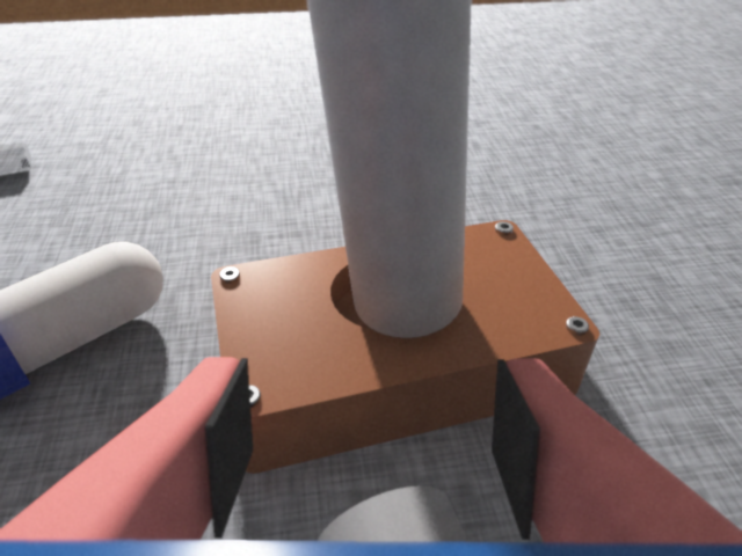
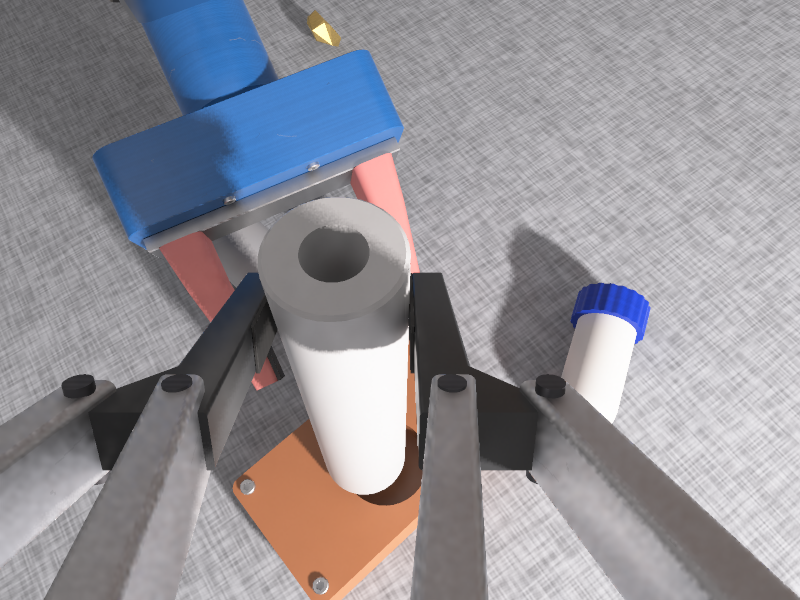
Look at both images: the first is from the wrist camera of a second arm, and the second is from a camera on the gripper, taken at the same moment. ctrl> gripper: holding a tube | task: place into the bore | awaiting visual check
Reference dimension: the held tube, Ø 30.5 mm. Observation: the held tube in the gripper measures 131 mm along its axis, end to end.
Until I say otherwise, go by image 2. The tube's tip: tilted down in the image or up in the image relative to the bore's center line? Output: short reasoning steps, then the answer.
Tip at (365, 454)
50 mm back along its center line: (357, 405)
If it were straight, that would be at (345, 416)
The difference has a component of 11.6 px up in the image
At about 3.14 px/mm, that's 11.6 / 3.14 = 3.7 mm
Its upper end leans asin(3.7 / 50) = 4° that way, so its tip points down in the image
Answer: down
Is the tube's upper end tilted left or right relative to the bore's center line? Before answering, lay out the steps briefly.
Tip at (365, 454)
50 mm back along its center line: (357, 405)
If it were straight, that would be at (345, 416)
The difference has a component of 11.2 px right
At about 3.2 px/mm, that's 11.2 / 3.2 = 3.5 mm
Its upper end leans asin(3.5 / 50) = 4° that way, so its tip points left
Answer: right
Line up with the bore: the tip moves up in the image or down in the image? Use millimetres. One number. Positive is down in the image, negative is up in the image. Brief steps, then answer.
Tip at (365, 454), bore at (385, 461)
Gap along the axis ≈ 2.8 mm
Pushed straight in, it lands at (366, 455)
Its miss has a component of 6.1 px up in the image
Scale that way ≈ 2.62 px/mm
Offset = 6.1 / 2.62 = 2.3 mm
Answer: 2.3
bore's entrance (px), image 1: (386, 290)
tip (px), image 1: (408, 296)
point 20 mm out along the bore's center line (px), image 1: (388, 235)
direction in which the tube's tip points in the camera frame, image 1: [0.09, 0.72, 0.69]
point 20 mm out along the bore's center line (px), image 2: (380, 449)
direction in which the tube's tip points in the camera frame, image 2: [0.00, 0.52, 0.86]
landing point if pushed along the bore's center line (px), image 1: (407, 303)
